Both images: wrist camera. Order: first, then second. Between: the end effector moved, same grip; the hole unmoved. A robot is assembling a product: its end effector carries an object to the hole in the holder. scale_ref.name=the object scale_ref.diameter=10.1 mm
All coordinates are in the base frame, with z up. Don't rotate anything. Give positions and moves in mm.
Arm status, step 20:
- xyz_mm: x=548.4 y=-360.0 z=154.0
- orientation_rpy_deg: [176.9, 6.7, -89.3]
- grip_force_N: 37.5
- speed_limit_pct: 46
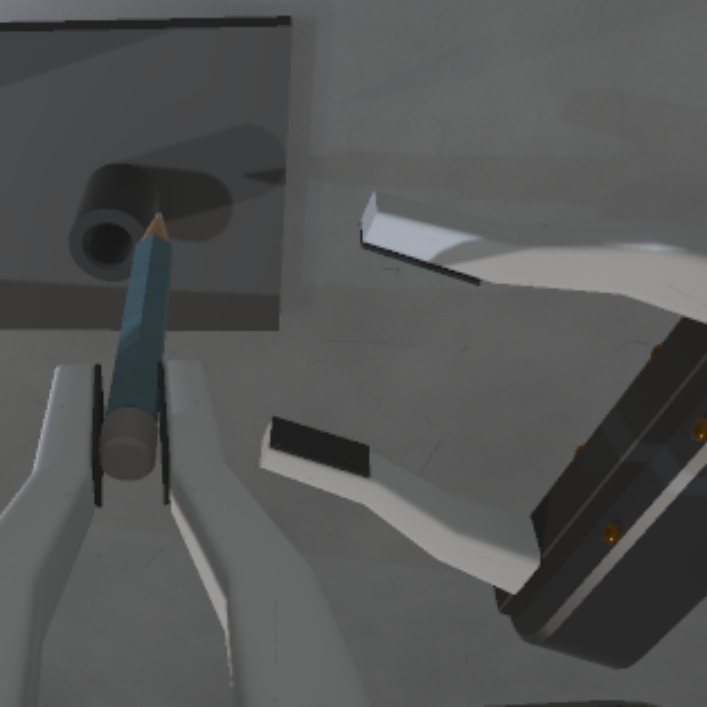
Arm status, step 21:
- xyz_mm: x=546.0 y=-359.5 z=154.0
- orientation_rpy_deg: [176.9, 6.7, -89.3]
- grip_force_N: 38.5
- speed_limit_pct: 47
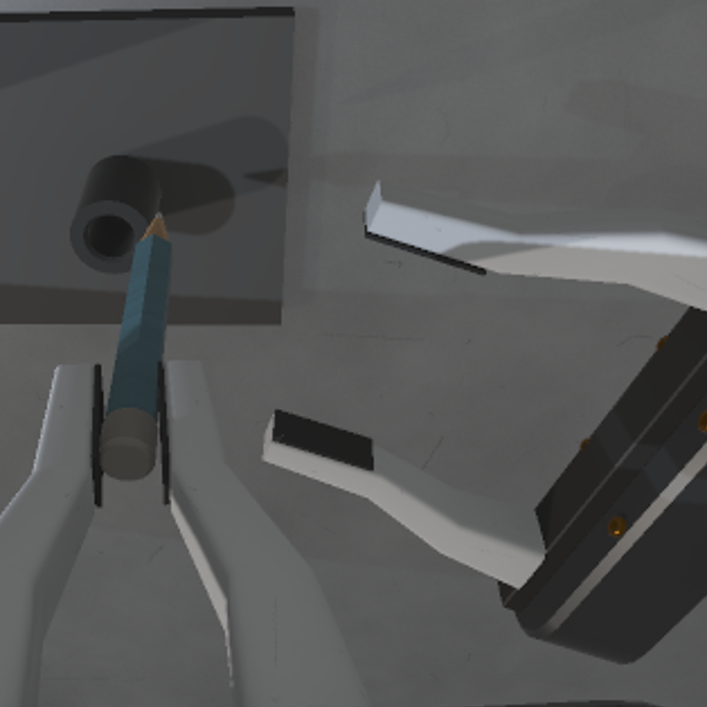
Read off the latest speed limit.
47%

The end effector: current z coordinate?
154.0 mm
